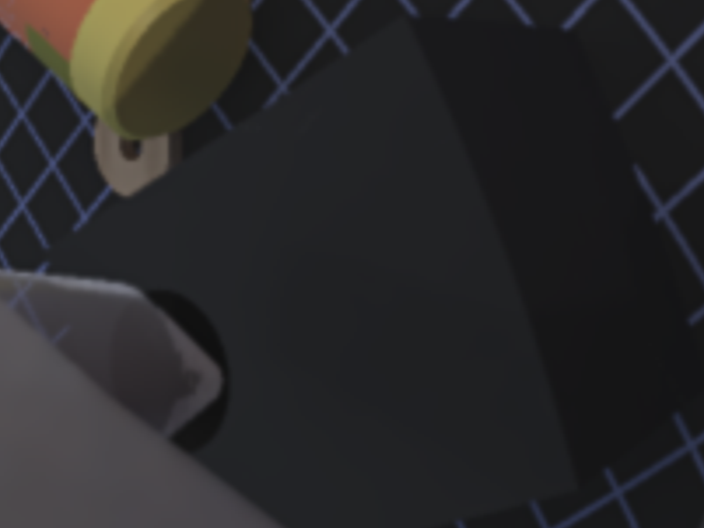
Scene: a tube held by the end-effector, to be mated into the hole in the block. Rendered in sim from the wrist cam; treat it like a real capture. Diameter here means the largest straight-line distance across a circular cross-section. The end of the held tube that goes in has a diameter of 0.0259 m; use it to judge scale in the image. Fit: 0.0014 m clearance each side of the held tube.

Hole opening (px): (167, 372)
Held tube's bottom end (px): (204, 380)
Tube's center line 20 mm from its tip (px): (120, 377)
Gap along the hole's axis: 12.5 mm
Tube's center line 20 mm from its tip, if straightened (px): (114, 407)
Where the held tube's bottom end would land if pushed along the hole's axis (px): (254, 365)
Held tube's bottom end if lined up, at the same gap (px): (116, 386)
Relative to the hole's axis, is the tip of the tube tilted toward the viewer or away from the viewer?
Away
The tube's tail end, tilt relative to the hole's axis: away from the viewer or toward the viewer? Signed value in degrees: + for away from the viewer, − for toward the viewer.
-7
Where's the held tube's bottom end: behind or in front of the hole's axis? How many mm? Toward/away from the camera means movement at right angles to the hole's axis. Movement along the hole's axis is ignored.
In front, 19.7 mm
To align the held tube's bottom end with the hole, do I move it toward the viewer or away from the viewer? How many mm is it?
Away, 19.7 mm
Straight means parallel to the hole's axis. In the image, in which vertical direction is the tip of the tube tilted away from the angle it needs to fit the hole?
Down
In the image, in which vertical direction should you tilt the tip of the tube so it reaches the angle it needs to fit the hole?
Up
